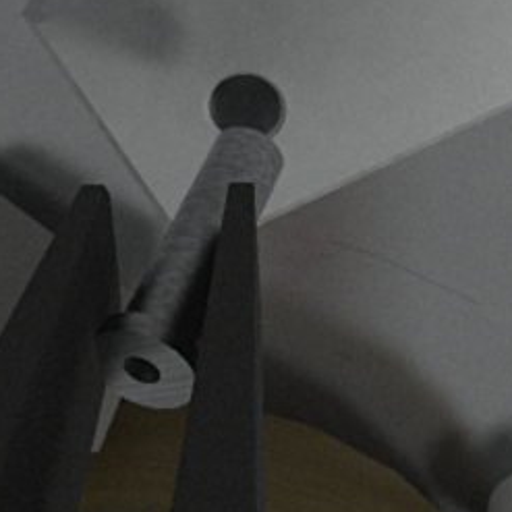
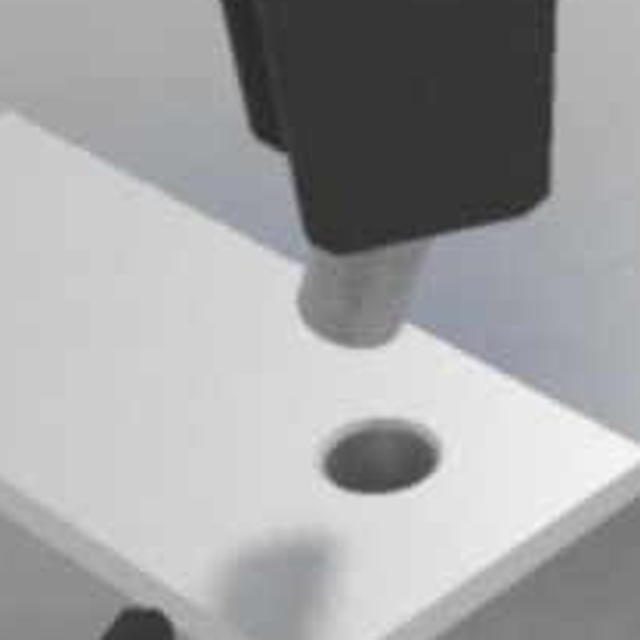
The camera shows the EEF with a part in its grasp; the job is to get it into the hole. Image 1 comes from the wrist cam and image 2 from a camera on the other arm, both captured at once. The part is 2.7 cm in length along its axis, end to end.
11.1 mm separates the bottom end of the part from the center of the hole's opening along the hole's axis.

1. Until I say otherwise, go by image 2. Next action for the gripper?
Swing the part's back end 17 degrees to the left and 13 degrees further from the camera, pivoting on its tip. Shift the part 0.9 mm to the right and 0.9 mm nearer to the camera. Then push it straight in.
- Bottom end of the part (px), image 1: (248, 155)
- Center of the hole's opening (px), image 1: (244, 109)
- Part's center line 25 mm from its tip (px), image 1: (150, 353)
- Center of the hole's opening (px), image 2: (379, 455)
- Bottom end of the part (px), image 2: (350, 309)
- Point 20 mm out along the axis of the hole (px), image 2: (352, 195)
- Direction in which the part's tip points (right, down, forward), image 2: [-0.34, 0.62, 0.71]
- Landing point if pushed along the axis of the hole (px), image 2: (365, 447)
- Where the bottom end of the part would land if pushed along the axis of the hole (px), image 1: (255, 103)

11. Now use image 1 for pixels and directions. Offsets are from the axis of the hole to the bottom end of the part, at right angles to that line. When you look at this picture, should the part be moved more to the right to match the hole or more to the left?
left
